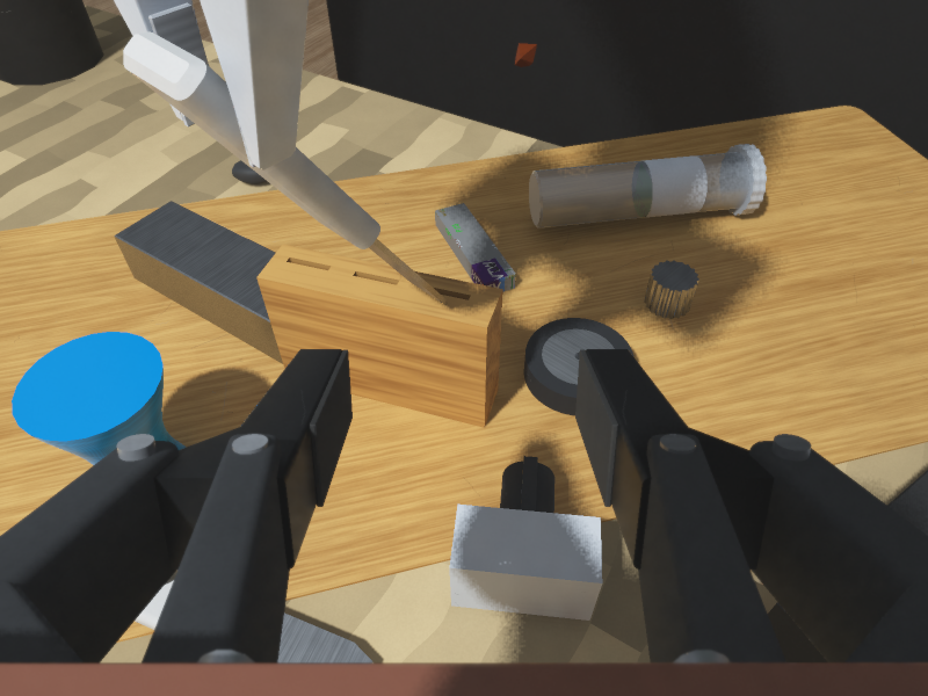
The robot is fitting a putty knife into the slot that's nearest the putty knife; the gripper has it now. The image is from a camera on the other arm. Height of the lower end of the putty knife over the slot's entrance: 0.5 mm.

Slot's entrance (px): (446, 292)
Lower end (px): (436, 297)
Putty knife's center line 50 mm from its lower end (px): (367, 239)
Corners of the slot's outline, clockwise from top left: (425, 285), (470, 295), (468, 300), (422, 290)
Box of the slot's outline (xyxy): [422, 285, 470, 300]
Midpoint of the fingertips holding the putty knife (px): (235, 137)
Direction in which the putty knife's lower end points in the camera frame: [0.35, 0.26, 0.90]
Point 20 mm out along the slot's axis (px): (445, 248)
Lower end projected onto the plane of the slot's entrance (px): (436, 298)
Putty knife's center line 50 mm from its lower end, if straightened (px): (429, 173)
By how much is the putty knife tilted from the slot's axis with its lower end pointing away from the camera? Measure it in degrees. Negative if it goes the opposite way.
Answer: 25
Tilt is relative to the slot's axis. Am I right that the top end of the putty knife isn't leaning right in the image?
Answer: Yes
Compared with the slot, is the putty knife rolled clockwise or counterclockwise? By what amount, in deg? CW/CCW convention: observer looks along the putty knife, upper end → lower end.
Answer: Clockwise, 25°
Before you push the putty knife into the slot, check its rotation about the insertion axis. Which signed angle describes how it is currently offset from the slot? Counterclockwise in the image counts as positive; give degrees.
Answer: -25°
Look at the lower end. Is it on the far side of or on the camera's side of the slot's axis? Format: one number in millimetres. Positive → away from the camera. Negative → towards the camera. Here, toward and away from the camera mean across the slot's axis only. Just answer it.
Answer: -2.8
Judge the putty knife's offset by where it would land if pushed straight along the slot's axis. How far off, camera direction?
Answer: 2.8 mm too close to the camera.
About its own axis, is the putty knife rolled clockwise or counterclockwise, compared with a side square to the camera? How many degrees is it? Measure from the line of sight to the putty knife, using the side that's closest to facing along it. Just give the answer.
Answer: Counterclockwise, 6°
